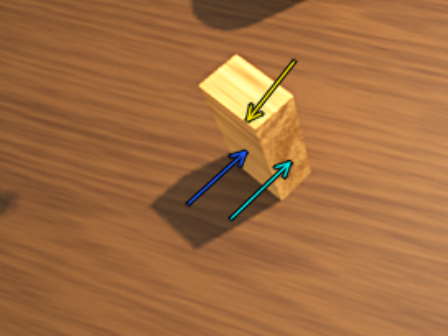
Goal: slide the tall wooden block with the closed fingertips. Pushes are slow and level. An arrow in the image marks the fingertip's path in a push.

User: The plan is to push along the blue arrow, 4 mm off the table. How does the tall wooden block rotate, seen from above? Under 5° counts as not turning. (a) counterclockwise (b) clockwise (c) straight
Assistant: b
